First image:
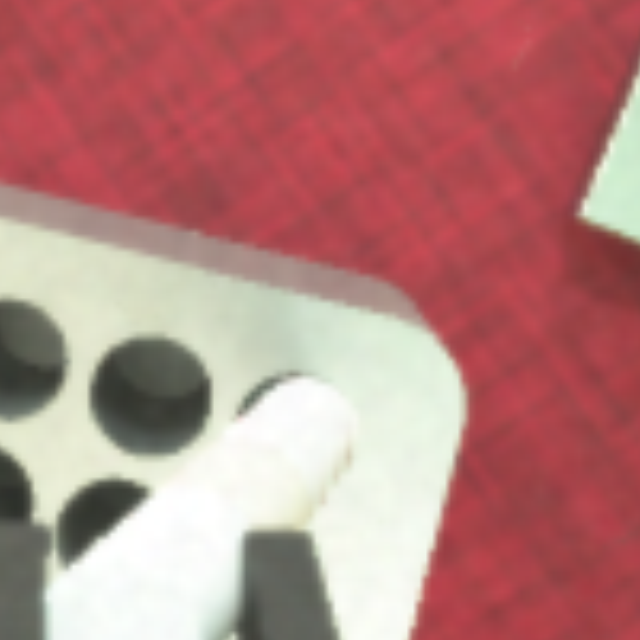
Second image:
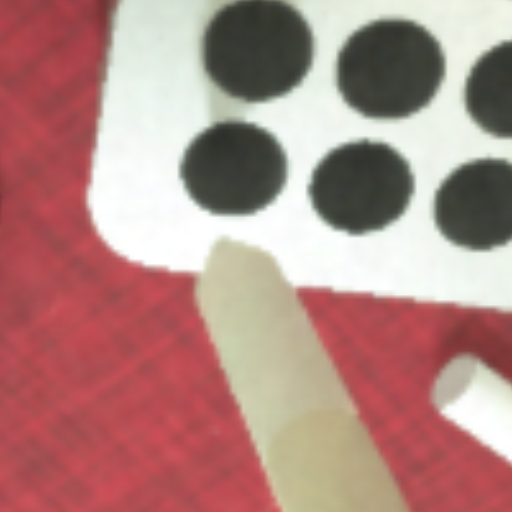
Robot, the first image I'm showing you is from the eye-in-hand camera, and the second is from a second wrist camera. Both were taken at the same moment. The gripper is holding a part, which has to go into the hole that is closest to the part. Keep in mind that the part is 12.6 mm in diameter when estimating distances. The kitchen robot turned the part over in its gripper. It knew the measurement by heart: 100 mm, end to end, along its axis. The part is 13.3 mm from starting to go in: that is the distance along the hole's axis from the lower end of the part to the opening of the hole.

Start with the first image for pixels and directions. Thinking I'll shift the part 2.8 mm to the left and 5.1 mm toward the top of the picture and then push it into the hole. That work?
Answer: No. That move goes the wrong way. Swing the part's tail end 11° to the right, pivoting on its tip. Move the part 2.8 mm to the left and 5.1 mm toward the bottom of the picture. Then push it straight in.
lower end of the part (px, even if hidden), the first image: (320, 415)
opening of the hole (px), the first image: (295, 434)
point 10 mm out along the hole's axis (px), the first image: (297, 450)
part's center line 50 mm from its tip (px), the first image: (245, 501)
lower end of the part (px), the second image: (221, 244)
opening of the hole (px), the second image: (234, 170)
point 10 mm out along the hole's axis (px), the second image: (237, 201)
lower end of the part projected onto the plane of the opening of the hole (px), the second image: (218, 201)
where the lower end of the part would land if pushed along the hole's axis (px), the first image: (317, 396)

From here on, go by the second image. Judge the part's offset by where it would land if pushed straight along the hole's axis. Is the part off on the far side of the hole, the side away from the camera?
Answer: Yes
